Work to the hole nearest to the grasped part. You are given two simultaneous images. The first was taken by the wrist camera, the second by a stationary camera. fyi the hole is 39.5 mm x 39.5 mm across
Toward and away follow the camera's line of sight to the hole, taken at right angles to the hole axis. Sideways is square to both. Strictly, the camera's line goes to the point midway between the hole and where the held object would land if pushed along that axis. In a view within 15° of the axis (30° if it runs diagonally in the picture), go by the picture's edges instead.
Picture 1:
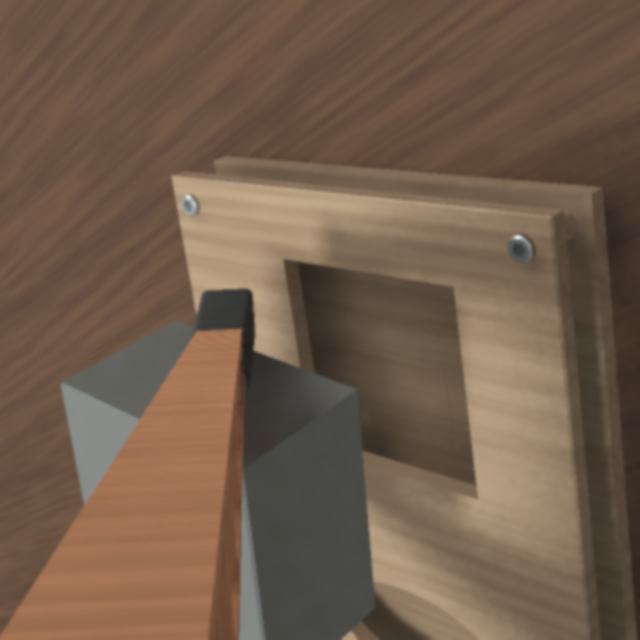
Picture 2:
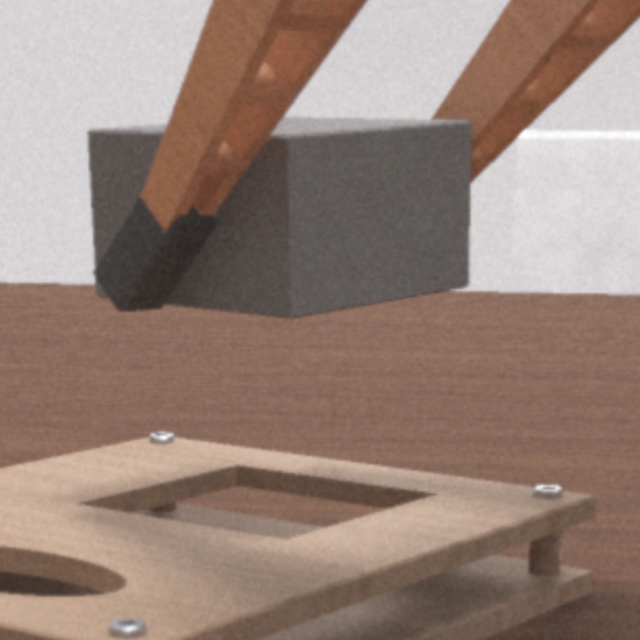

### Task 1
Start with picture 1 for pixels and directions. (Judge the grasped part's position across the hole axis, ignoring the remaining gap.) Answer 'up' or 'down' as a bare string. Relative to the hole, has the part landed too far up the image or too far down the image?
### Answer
down
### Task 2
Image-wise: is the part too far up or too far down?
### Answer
Too far down
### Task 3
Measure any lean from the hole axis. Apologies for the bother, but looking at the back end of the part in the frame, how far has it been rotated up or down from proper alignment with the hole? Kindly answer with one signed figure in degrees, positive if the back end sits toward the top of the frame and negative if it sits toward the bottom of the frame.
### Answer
-2°
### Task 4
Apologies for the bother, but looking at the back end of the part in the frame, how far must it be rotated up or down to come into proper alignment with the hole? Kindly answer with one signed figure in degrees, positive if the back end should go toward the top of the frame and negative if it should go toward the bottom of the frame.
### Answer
+2°
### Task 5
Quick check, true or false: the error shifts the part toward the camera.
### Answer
True
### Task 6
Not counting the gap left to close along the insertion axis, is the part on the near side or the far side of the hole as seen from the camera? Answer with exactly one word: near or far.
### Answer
near
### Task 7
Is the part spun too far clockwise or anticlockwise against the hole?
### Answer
clockwise
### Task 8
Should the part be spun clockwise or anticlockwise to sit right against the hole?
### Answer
anticlockwise
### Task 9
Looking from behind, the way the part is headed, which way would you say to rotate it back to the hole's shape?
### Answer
Counterclockwise.
